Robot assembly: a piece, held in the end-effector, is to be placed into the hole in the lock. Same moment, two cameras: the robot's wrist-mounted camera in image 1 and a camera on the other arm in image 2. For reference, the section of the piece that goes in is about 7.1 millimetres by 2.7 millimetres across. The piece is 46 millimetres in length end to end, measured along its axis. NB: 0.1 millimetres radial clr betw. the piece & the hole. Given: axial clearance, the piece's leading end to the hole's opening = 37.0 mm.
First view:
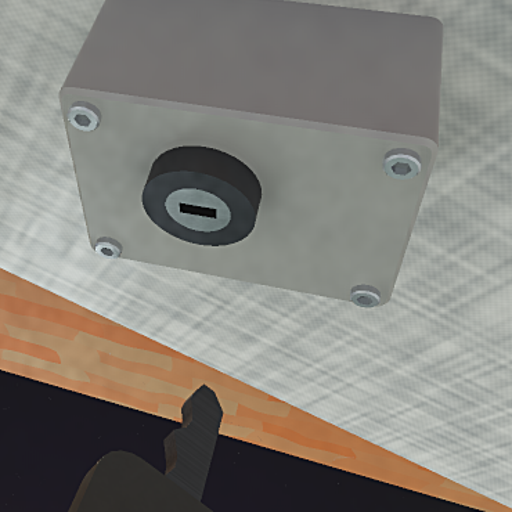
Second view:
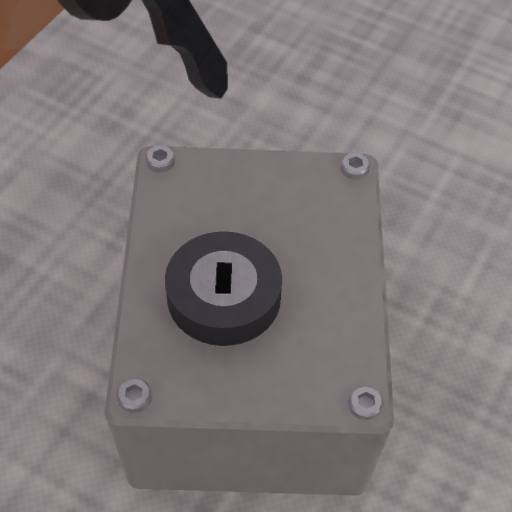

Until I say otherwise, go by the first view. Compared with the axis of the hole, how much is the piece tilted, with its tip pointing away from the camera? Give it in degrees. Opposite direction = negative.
+27
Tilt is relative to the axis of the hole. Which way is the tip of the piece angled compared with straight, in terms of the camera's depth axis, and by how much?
Away from the camera, 27°
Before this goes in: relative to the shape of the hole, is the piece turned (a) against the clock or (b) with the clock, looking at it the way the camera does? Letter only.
b
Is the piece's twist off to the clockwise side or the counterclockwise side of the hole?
clockwise
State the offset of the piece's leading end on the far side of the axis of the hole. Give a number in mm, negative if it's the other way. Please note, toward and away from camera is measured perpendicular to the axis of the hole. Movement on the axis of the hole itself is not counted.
-2.2
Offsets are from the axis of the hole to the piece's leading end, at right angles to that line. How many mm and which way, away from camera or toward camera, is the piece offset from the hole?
2.2 mm toward the camera.
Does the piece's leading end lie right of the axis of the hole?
Yes
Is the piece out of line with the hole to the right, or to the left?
right
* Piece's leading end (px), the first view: (204, 392)
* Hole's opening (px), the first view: (197, 210)
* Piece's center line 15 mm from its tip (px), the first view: (184, 456)
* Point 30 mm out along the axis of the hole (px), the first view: (158, 345)
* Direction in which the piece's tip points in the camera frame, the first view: [0.24, -0.37, 0.90]
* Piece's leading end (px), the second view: (218, 92)
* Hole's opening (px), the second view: (223, 278)
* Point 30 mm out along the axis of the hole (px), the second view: (221, 169)
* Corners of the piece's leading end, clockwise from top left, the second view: (215, 87), (228, 88), (221, 98), (208, 97)
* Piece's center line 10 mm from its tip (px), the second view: (186, 44)
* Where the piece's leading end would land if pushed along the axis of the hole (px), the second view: (221, 238)
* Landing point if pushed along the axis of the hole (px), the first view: (246, 216)
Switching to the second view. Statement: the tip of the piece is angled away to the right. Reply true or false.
true
